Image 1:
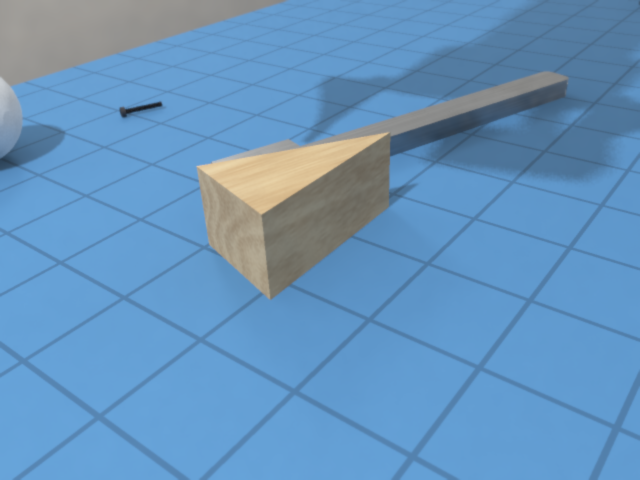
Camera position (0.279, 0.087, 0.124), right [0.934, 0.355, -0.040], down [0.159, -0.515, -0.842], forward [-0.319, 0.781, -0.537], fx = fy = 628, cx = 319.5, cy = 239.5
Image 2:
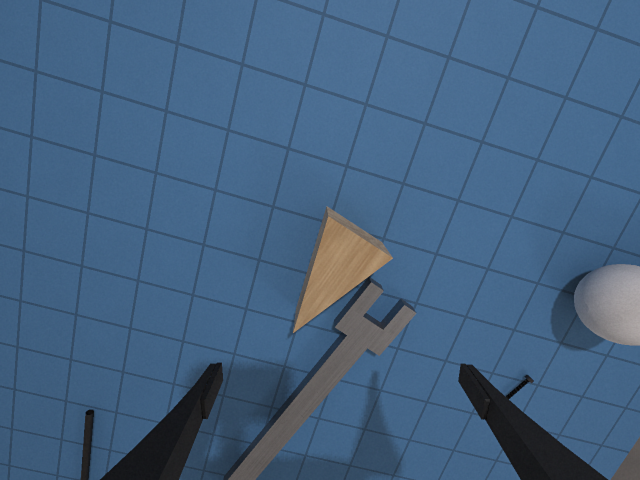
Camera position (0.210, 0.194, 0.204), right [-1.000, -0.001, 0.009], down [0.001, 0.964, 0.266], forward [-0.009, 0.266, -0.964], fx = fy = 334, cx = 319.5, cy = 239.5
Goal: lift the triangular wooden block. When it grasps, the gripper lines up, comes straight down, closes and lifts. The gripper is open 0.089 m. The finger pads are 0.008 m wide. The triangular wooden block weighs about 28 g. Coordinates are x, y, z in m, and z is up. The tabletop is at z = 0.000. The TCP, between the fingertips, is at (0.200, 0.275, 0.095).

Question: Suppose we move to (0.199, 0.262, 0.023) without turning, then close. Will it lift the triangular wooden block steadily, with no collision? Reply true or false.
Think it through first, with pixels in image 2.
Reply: Open fingertips: (258, 269) and (413, 270)
Their height above the table: 0.023 m
Way in: clear.
The fingers overlap it by 0.009 m from their tips.
Width at the pads: 0.035 m
Once gripped, the pads press on it about 15° from head-on.
Weight: about 28 g
Center of mass: (335, 261), 0.005 m horizontally from the middle of where it's gripped
The pads can hold that.
Answer: true

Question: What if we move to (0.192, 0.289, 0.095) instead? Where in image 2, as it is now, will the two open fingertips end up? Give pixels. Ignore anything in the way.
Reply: (248, 402) and (476, 402)

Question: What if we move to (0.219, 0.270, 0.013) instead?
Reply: (228, 275) and (374, 276)

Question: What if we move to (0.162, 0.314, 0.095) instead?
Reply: (325, 451) and (542, 451)

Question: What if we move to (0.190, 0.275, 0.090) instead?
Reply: (253, 362) and (479, 363)
